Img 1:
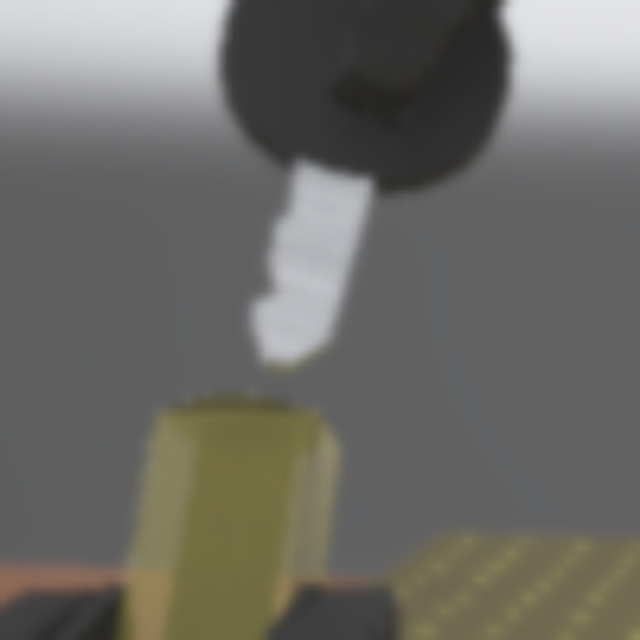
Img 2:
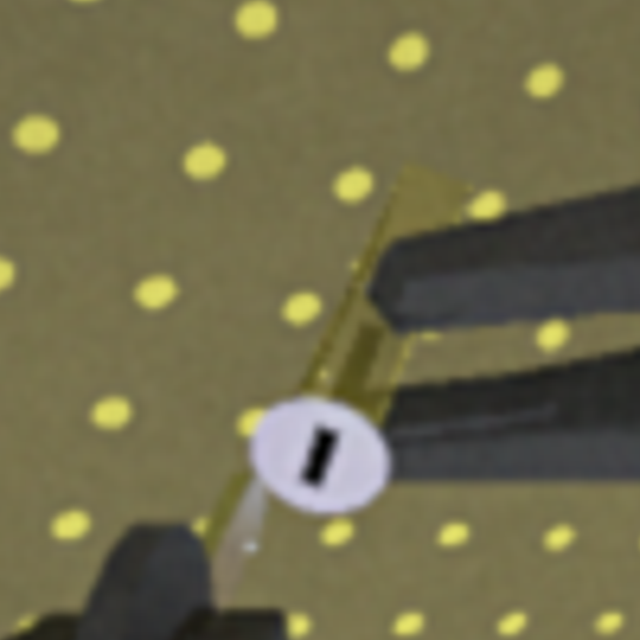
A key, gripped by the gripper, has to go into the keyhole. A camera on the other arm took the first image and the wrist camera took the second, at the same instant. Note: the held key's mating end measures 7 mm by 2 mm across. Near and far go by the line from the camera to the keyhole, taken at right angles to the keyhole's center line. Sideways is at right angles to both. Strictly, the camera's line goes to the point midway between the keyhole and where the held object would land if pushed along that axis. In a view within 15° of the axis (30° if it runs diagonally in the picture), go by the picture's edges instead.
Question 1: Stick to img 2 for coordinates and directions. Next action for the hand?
Tilt the key's back end 8° away from the camera, pivoting on its leading end. Turn it 19° clockwise, as seen from its back end. Shift the key 4.1 mm right. Then slide it straight in.
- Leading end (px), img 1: [276, 364]
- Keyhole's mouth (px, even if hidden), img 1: [250, 428]
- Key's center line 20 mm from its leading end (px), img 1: [335, 168]
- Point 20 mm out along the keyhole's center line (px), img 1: [284, 216]
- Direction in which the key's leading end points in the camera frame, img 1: [-0.13, 0.87, -0.48]
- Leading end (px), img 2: [254, 491]
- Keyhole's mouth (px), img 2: [319, 456]
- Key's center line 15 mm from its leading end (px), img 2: [209, 581]
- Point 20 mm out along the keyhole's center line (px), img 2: [259, 594]
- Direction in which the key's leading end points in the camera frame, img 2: [0.00, -0.41, 0.91]
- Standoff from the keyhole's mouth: 7.7 mm
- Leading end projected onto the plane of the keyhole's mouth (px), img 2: [277, 442]
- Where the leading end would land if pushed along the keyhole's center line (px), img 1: [263, 448]
